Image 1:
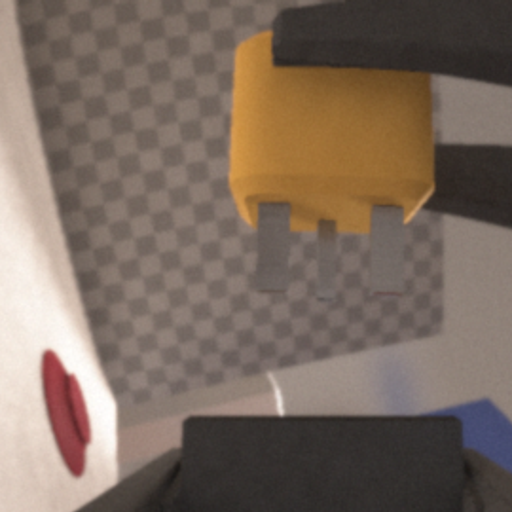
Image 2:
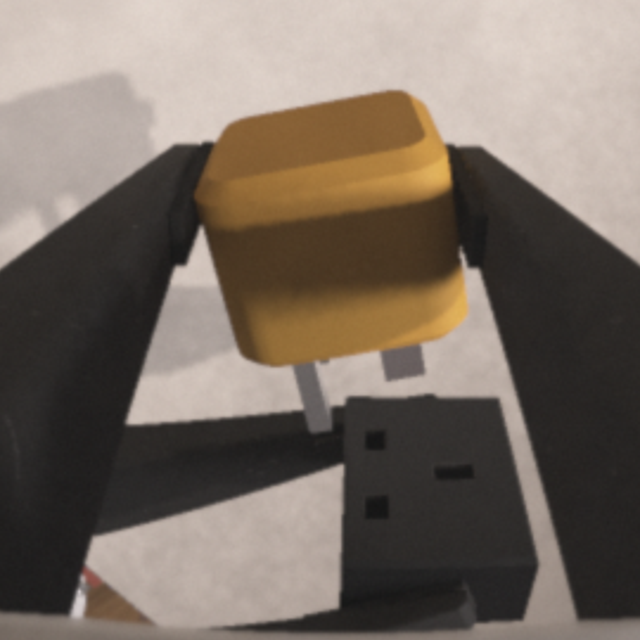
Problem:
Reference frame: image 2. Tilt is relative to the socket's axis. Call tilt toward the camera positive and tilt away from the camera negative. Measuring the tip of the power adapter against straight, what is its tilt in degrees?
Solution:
-2°
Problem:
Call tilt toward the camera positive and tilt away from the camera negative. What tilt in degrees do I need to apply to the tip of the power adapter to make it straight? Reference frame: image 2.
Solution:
+2°
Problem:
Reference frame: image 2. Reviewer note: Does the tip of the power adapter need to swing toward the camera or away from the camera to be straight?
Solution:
The tip needs to swing 2° toward the camera.
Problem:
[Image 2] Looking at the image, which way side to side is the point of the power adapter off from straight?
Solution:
Right
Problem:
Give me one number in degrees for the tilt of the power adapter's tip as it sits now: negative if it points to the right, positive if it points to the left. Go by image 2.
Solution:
-11°
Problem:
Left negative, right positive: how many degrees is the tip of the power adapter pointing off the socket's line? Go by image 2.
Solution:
11°
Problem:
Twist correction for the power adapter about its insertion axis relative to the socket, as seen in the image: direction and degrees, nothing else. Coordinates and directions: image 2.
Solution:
clockwise 3°
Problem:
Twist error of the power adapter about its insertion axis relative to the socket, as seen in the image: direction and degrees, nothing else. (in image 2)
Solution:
counterclockwise 3°
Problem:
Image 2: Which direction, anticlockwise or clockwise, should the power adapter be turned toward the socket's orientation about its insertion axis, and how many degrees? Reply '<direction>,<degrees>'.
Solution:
clockwise,3
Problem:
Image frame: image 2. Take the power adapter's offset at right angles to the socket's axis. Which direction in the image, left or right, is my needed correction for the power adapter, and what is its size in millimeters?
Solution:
Right, 12 mm
